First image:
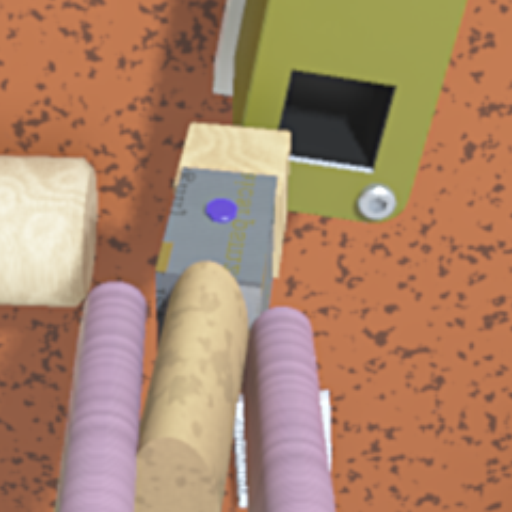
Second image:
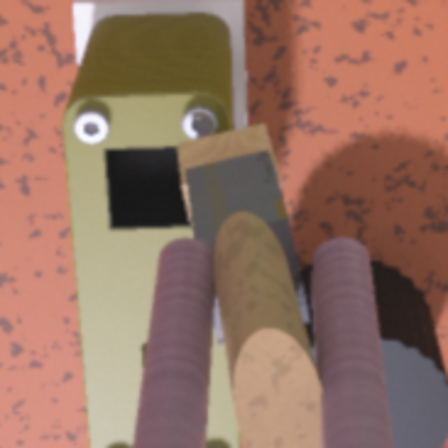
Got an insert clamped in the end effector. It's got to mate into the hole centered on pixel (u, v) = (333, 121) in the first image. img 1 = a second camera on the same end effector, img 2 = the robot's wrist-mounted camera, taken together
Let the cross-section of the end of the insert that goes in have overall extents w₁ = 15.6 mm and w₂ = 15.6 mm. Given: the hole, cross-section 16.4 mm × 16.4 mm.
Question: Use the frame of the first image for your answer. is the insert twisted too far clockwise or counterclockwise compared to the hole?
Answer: counterclockwise

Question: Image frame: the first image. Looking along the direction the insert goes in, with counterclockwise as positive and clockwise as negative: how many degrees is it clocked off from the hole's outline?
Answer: 9°

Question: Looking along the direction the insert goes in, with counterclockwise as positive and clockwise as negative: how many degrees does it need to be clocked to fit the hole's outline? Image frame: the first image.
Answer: -9°

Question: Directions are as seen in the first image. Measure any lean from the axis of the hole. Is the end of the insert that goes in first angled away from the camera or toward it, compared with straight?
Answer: toward

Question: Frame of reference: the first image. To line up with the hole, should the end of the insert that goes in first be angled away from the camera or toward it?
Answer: away

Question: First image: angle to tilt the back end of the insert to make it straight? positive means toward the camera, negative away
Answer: +2°

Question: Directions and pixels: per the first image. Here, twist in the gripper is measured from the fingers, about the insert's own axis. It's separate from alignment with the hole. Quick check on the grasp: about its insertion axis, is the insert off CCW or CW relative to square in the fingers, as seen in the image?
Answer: CCW

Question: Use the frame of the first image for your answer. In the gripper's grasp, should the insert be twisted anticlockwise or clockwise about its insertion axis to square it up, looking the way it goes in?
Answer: Clockwise

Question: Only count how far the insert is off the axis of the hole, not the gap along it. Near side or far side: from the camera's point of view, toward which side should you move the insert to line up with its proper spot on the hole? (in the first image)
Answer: Near side

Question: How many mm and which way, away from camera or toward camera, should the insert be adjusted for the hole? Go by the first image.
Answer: 3 mm toward the camera.

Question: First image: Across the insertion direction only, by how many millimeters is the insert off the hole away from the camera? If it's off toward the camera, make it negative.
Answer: +3 mm

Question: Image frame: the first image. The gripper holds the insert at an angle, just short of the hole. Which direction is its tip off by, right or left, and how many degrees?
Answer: Right, 7 degrees

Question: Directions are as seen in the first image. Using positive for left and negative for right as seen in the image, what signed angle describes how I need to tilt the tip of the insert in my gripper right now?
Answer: 7°

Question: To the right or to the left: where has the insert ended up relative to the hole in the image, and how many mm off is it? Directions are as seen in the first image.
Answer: To the left, 15 mm
